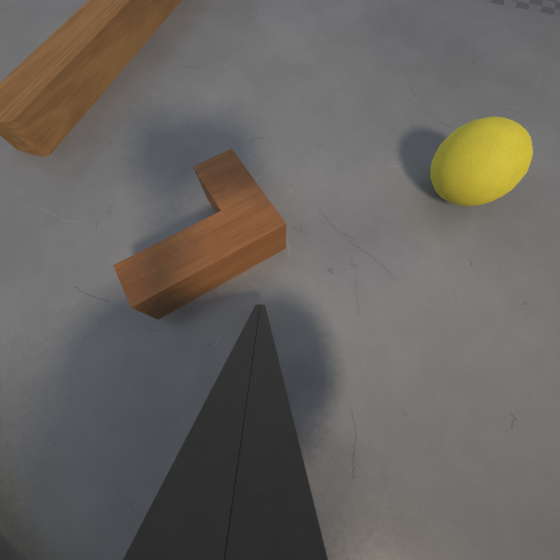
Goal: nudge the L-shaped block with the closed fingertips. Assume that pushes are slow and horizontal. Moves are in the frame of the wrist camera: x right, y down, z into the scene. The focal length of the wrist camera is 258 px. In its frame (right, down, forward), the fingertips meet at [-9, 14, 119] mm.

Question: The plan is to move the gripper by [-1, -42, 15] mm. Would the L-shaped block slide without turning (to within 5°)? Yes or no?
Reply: No

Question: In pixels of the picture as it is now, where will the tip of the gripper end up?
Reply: [260, 227]

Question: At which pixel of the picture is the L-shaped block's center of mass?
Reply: [216, 236]
